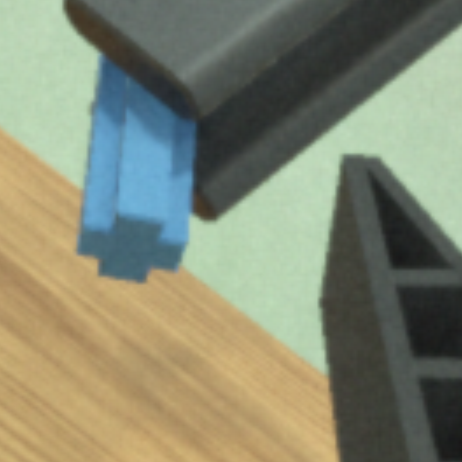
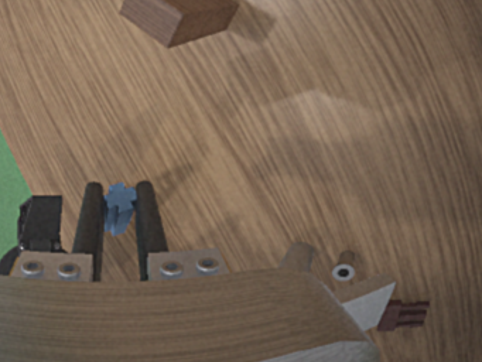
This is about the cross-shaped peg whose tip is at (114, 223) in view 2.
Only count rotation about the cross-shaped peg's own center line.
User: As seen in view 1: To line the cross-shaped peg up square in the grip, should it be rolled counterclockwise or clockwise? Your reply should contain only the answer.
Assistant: counterclockwise

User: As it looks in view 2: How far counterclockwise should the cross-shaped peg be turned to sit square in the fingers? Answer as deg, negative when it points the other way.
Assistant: -19

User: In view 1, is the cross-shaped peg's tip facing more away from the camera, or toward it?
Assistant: toward
